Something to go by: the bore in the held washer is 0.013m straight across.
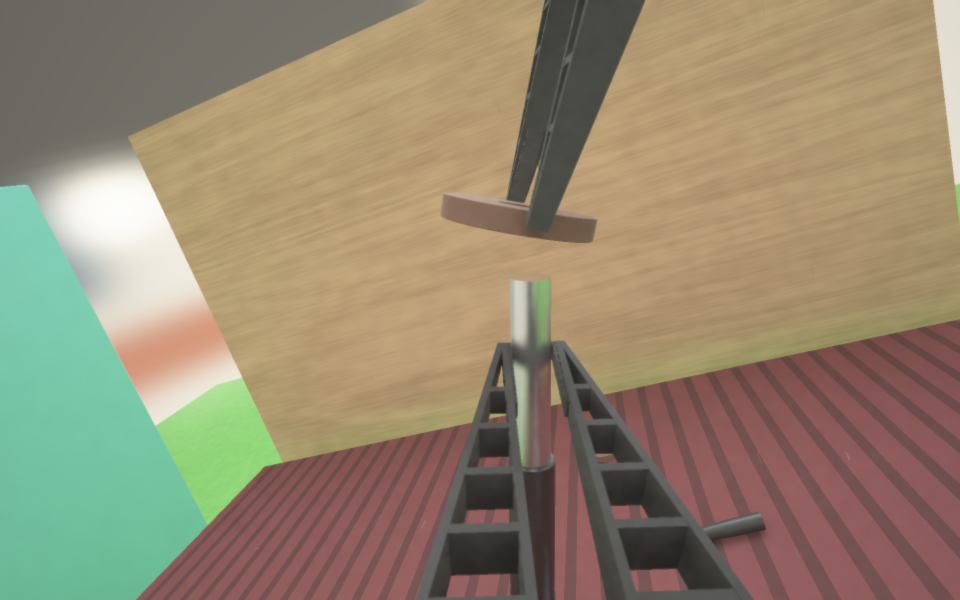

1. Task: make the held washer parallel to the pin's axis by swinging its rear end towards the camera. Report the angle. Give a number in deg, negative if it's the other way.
1
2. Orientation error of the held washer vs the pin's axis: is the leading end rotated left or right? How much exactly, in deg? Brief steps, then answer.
Leading end at (516, 227)
10 mm back along its center line: (522, 193)
If it were straight, that would be at (515, 193)
The difference has a component of 6.5 px right
At about 3.47 px/mm, that's 6.5 / 3.47 = 1.9 mm
Its rear end leans asin(1.9 / 10) = 11° that way, so its leading end points left
Answer: left, 11°
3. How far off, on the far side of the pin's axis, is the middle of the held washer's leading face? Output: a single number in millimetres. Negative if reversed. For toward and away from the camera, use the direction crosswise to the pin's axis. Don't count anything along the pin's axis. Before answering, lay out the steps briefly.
Leading end at (516, 227), pin at (530, 277)
Gap along the axis ≈ 14.6 mm
Pushed straight on, it lands at (516, 276)
Its miss has a component of 0.7 px farther from the camera
Scale that way ≈ 0.67 px/mm
Offset = 0.7 / 0.67 = 1.0 mm
Answer: 1.0
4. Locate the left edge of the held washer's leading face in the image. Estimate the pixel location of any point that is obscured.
(440, 214)
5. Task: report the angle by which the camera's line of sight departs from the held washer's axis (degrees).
85°
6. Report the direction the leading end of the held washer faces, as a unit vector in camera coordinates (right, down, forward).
[-0.16, 0.96, 0.23]
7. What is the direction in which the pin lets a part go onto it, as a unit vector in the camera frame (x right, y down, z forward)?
[0.03, 0.97, 0.24]
